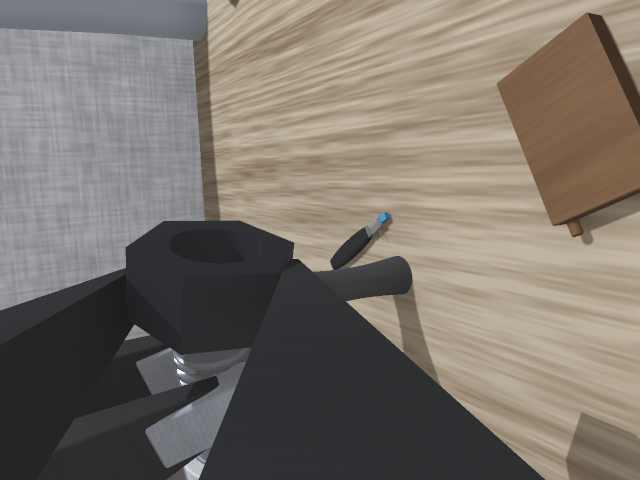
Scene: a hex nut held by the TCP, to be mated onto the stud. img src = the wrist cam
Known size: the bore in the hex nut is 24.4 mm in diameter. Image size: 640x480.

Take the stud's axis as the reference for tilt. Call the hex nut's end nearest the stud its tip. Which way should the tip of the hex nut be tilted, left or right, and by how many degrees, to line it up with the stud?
Right, 11 degrees
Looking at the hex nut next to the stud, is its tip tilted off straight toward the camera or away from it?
Its tip is tilted off toward the camera.
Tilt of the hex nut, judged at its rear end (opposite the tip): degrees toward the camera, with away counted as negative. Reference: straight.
-2°
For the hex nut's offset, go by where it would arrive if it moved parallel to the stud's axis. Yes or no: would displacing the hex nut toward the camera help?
No
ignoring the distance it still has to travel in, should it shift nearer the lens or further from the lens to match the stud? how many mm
further from the lens, 3.2 mm
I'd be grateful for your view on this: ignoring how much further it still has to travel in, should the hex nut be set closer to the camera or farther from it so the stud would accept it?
farther
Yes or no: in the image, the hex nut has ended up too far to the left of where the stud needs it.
No
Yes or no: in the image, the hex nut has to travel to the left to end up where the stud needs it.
Yes
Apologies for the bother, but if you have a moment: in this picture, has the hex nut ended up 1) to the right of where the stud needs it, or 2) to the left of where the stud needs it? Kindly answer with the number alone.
1
